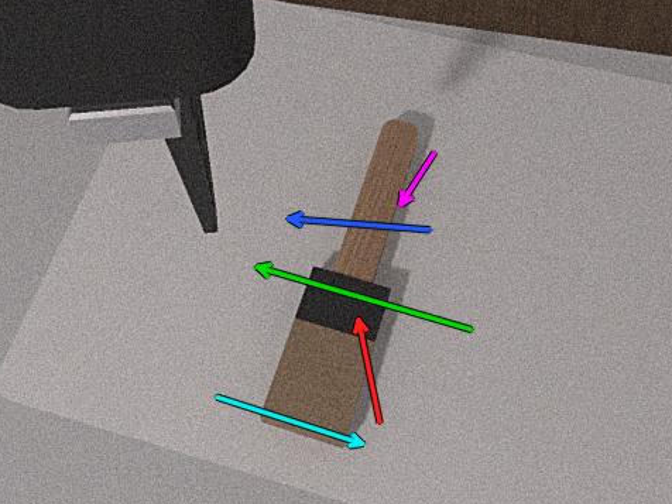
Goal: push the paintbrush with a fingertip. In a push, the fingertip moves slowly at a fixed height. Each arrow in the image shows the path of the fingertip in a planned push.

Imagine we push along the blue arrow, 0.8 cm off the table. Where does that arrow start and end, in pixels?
From (429, 229) to (289, 218)

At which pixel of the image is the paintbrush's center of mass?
(349, 286)

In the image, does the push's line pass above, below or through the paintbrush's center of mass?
Above it

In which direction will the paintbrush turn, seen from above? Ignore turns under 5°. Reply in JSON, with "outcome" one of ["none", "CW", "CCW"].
{"outcome": "CCW"}
